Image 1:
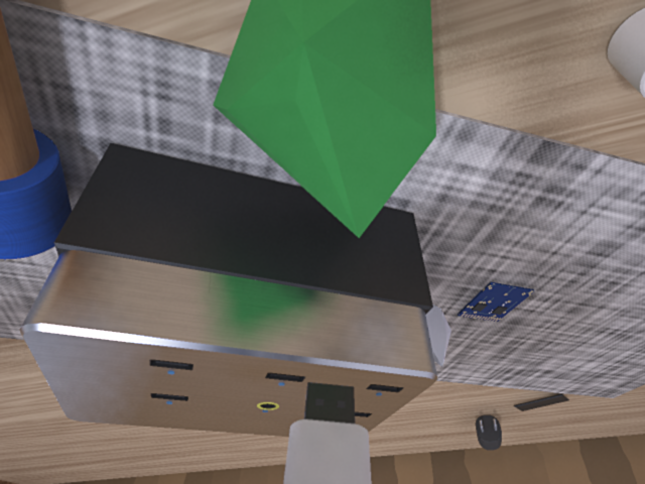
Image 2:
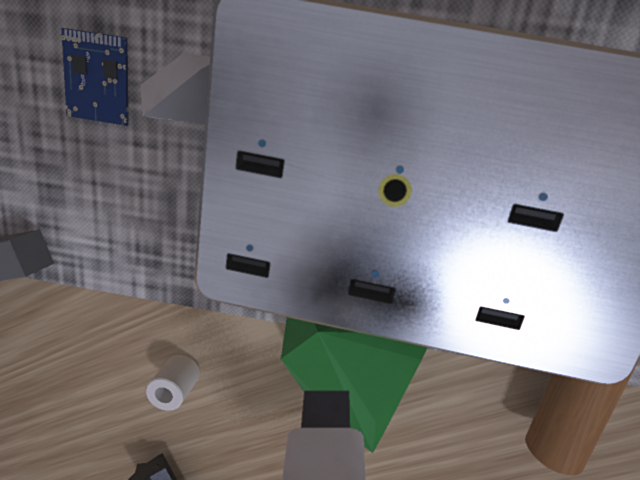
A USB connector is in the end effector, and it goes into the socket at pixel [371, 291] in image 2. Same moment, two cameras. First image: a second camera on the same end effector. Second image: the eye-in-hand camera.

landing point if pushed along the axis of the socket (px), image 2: x=331, y=366
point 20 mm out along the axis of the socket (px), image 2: x=370, y=328
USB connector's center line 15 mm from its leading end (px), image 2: x=325, y=450
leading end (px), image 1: x=330, y=389

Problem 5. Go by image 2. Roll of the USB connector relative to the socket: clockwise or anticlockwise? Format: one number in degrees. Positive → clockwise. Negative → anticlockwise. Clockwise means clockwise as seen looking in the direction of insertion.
-12

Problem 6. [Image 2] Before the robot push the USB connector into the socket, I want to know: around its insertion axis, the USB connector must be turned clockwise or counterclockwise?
Clockwise

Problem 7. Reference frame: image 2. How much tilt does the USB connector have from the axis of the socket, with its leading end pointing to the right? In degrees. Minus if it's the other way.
-6
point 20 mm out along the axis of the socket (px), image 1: x=281, y=444
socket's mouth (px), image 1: x=285, y=377

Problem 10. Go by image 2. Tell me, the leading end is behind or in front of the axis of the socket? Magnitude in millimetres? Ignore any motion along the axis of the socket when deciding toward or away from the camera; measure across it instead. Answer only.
25.8 mm behind

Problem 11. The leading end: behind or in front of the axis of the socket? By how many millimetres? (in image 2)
25.8 mm behind
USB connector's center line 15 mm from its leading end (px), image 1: x=328, y=445
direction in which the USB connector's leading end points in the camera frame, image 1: [0.03, -0.55, 0.83]
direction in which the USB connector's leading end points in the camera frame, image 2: [0.03, -0.55, 0.83]
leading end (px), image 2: x=327, y=395
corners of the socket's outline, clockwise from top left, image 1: x=267, y=372, x=306, y=376, x=302, y=382, x=264, y=378

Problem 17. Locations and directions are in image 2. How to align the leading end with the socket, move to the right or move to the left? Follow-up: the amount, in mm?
8.8 mm right

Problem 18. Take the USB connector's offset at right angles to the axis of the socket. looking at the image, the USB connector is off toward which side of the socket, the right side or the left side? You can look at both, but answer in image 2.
the left side
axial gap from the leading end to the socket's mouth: 12.6 mm
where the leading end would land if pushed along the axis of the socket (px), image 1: x=329, y=344

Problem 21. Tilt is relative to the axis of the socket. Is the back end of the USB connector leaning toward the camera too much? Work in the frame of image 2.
No

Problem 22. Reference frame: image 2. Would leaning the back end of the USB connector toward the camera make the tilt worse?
No
